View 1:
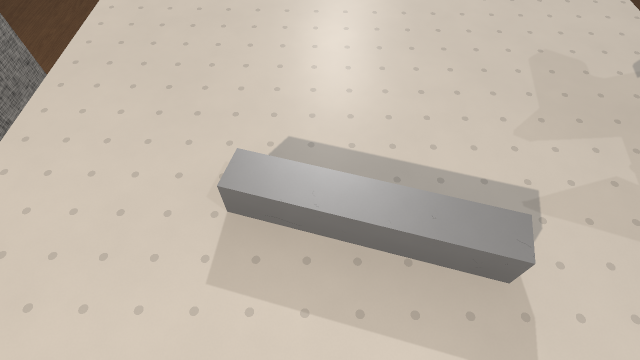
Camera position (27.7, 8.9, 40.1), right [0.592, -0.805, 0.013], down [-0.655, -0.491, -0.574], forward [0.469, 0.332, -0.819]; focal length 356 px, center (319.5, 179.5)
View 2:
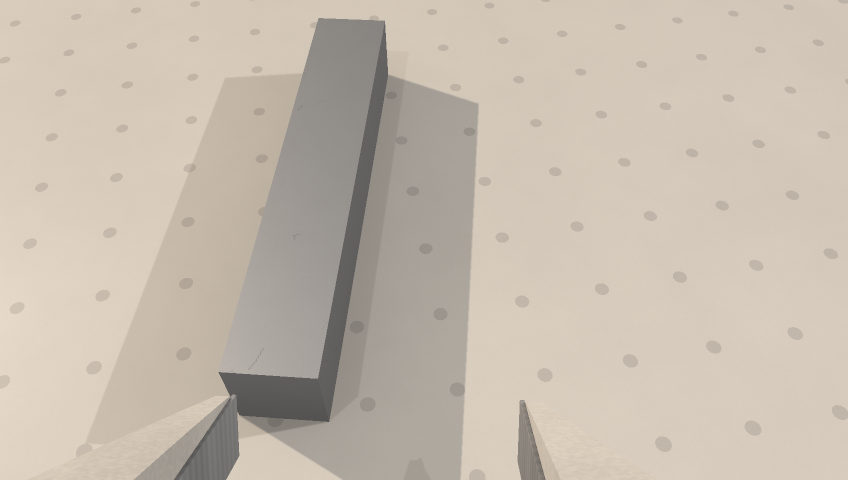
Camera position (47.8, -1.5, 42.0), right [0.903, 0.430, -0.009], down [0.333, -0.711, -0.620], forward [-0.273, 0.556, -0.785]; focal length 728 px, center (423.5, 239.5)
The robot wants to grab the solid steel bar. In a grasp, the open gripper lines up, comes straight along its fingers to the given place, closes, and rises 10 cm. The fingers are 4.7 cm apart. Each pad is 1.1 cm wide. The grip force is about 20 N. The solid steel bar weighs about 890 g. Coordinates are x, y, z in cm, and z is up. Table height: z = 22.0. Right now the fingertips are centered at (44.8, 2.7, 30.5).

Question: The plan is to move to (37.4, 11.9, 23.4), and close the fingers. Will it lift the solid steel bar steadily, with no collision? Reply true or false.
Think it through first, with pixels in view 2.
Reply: Open fingertips: (255, 198) and (392, 200)
Their height above the table: 1.4 cm
Way in: clear.
The fingers overlap it by 2.7 cm from their tips.
Width at the pads: 2.7 cm
Once gripped, the pads press on it head-on.
Weight: about 890 g
Center of mass: (323, 188)
The pads can hold that.
Answer: true

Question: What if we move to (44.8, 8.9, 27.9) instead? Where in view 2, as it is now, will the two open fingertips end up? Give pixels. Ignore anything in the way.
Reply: (405, 255) and (599, 257)

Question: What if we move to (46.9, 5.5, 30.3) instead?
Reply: (420, 347) and (678, 351)

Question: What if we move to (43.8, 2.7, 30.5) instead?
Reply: (189, 401) and (463, 406)

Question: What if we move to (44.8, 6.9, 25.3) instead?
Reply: (374, 372) and (558, 375)

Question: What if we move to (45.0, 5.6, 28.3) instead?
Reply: (343, 356) and (564, 360)

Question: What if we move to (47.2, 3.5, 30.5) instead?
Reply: (387, 446) and (673, 451)

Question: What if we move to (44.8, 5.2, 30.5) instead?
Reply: (314, 311) and (566, 315)
